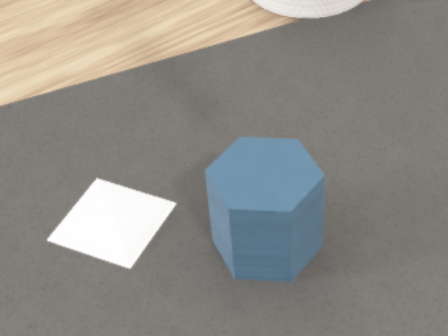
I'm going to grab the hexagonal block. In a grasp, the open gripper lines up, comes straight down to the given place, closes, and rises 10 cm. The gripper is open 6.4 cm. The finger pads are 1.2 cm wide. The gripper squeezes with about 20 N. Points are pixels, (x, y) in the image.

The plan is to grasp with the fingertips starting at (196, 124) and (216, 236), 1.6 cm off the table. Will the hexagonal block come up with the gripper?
No.
